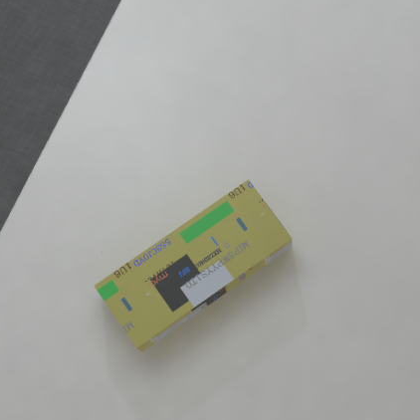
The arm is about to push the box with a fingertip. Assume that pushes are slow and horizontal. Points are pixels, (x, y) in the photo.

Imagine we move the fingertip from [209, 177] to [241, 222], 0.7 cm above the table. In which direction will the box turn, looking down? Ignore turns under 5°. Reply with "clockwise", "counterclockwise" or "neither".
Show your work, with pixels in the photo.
In the photo, it goes mostly down.
The center of mass is at [195, 265].
The push's line passes right of the center of mass.
Pushing down, right of the center of mass, turns it clockwise.
Answer: clockwise
